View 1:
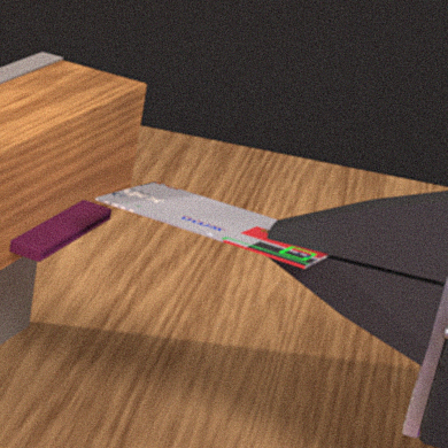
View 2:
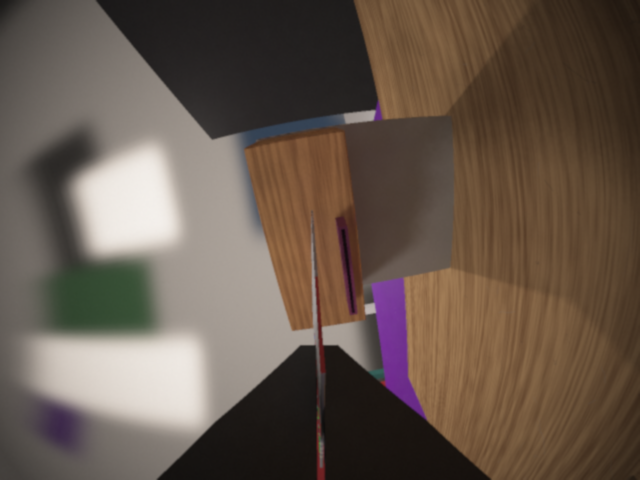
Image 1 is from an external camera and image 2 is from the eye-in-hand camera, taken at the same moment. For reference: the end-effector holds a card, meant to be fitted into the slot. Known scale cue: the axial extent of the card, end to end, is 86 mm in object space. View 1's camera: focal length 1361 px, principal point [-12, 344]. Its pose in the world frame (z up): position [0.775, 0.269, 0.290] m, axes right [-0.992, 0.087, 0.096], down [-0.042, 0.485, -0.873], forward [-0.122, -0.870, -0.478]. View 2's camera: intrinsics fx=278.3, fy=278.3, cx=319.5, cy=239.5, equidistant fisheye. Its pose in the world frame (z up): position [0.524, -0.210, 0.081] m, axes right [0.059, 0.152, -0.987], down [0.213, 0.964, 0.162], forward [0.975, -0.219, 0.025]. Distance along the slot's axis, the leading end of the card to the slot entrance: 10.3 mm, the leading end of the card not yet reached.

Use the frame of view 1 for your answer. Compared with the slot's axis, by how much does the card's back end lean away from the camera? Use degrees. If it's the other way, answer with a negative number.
0

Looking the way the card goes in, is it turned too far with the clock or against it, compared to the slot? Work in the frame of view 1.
With it

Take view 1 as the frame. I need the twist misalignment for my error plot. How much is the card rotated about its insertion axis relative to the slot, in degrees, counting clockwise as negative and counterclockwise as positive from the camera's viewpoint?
-9°

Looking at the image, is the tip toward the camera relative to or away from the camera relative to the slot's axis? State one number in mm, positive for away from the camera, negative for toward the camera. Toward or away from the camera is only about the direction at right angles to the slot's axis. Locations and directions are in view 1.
+8.4

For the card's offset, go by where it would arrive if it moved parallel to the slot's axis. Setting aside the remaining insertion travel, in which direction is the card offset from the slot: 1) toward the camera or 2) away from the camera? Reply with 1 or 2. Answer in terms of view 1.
2

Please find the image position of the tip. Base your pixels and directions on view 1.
[125, 190]

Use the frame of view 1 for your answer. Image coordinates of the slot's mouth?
[76, 234]

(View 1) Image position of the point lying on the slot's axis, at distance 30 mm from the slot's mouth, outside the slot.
[143, 257]

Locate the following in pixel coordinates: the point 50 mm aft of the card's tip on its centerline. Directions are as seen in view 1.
[240, 226]

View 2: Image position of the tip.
[312, 263]

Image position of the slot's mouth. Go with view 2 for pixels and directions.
[348, 275]

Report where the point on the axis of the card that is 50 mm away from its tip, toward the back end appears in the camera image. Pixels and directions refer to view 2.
[316, 337]

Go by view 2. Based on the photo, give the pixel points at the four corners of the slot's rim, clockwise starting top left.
[341, 230], [345, 229], [355, 312], [351, 312]

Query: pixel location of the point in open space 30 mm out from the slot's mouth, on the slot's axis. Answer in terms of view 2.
[357, 310]

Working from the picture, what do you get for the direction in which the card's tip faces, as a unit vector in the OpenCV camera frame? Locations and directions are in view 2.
[-0.05, -0.43, 0.90]

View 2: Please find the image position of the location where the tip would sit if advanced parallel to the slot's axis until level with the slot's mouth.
[312, 253]

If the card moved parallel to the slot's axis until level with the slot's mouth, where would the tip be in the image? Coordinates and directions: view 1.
[103, 182]
